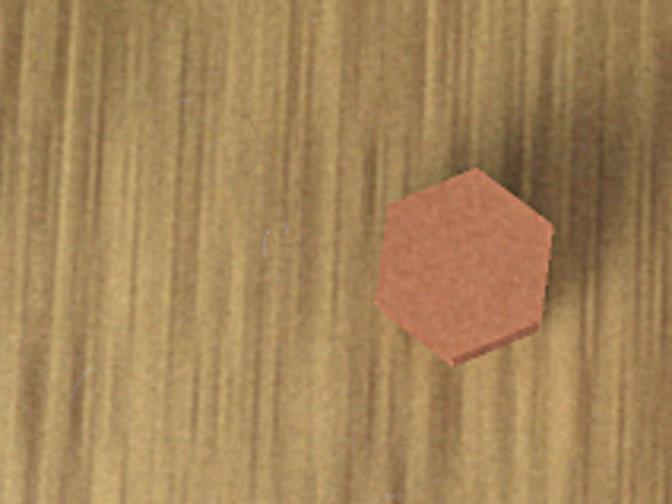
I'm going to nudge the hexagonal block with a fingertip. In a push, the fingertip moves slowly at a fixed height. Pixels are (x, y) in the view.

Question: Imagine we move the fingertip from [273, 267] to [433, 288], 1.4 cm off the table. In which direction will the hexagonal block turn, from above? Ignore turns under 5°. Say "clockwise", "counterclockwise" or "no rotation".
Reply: counterclockwise
